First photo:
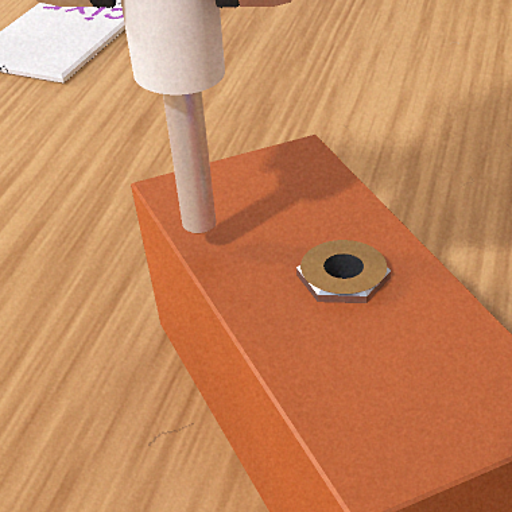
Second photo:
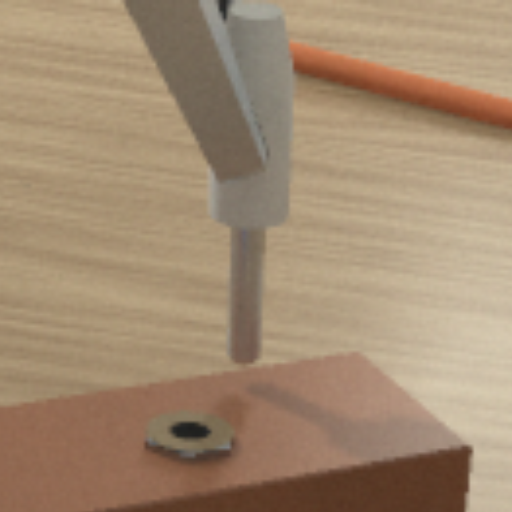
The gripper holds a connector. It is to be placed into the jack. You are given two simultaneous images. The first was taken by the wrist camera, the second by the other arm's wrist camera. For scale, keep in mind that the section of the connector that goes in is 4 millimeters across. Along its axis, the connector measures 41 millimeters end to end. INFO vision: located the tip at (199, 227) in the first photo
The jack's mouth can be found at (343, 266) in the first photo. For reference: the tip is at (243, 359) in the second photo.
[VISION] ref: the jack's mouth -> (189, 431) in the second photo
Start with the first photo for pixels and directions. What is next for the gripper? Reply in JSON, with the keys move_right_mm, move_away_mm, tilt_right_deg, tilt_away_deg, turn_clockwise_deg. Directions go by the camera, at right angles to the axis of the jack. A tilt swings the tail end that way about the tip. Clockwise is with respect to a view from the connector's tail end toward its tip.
{"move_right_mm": 16.6, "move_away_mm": -7.0, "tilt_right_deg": -1, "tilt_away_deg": 1, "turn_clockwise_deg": 0}
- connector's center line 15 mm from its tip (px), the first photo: (183, 101)
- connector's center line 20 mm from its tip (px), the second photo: (249, 196)
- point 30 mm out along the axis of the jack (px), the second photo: (198, 173)
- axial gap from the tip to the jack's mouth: 1.3 mm
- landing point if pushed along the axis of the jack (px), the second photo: (243, 370)
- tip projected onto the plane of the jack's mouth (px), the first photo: (201, 236)
